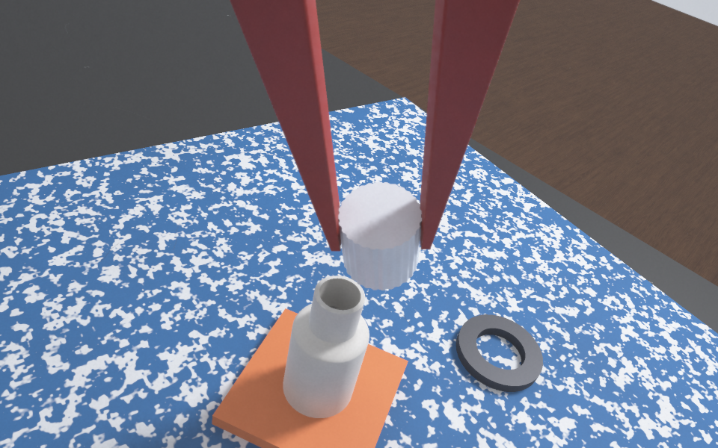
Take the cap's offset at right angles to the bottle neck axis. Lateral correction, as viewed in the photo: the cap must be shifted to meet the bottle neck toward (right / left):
Left

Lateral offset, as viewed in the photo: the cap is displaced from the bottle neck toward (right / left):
Right

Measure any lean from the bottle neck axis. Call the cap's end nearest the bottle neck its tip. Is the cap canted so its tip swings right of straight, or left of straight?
Right

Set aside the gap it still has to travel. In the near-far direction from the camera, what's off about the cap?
It's too far from the camera.

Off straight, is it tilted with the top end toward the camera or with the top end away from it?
Top toward

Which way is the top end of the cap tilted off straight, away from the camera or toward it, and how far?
Toward the camera, 17 degrees

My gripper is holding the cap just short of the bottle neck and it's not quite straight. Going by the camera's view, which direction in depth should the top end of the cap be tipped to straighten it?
Away from the camera
